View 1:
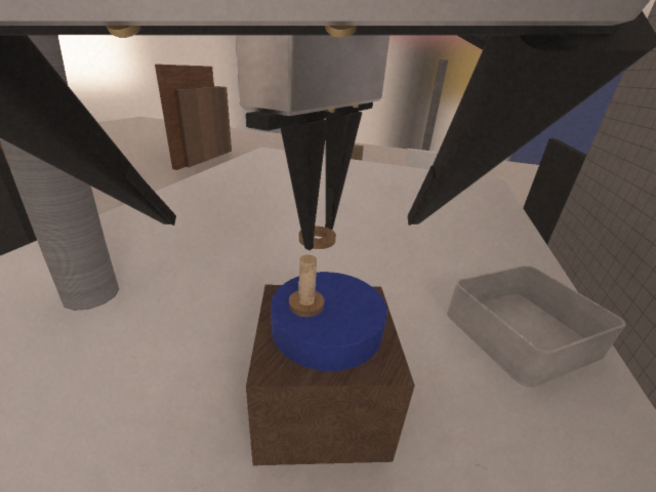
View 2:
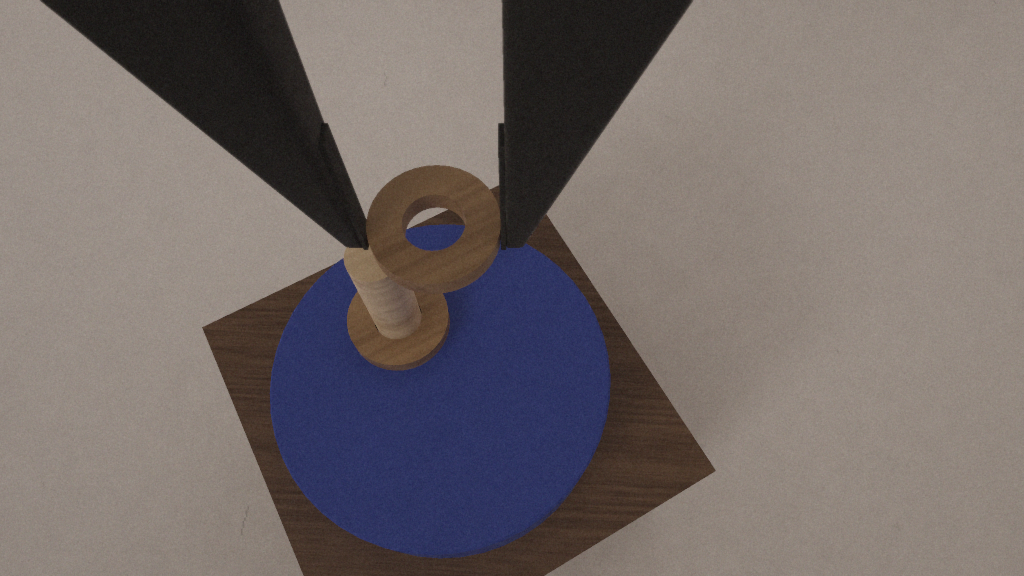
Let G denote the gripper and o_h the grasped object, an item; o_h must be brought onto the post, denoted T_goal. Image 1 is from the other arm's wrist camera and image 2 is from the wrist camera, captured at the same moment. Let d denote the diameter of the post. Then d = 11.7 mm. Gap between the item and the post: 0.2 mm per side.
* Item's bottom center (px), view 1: [317, 240]
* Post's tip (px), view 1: [308, 259]
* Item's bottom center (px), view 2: [436, 234]
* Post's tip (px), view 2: [371, 256]
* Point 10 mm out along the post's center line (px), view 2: [362, 233]
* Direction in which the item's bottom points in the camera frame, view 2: [0.00, 0.39, 0.92]
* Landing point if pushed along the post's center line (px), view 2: [440, 251]
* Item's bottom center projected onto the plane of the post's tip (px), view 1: [316, 250]
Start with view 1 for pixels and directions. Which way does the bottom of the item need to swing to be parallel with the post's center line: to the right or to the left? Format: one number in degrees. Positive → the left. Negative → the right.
0
